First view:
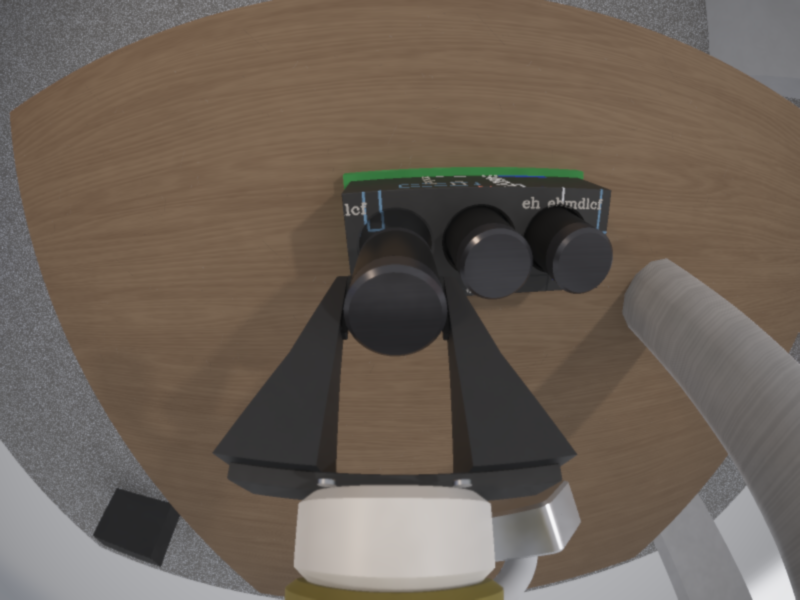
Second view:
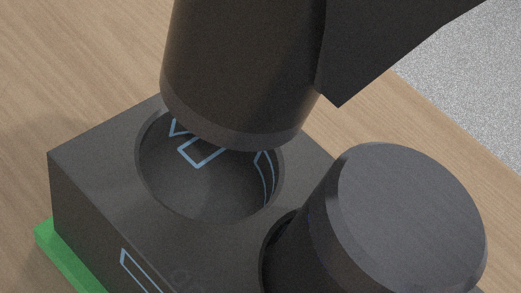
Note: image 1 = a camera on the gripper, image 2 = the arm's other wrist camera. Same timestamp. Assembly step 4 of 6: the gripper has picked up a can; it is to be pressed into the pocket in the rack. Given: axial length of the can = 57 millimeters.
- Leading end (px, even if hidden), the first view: [395, 262]
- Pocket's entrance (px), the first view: [395, 245]
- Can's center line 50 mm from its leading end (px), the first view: [395, 307]
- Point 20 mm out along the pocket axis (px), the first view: [396, 258]
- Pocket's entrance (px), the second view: [212, 156]
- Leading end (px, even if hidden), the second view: [233, 96]
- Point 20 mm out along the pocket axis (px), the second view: [228, 112]
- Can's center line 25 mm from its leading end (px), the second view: [263, 16]
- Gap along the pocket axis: 26.1 mm
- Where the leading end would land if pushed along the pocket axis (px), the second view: [212, 155]
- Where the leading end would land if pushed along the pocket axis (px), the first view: [395, 245]
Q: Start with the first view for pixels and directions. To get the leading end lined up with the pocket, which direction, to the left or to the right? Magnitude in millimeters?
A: Right, 0.2 mm
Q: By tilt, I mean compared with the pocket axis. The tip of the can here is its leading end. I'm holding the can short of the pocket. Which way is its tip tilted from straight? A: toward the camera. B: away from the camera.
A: B
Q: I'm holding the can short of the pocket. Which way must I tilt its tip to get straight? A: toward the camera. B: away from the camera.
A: A
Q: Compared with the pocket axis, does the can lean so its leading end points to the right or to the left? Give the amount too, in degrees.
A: Right, 0.8°
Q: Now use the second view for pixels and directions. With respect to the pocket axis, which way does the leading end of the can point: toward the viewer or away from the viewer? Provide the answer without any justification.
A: Toward
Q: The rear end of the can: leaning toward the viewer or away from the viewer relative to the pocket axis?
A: Away
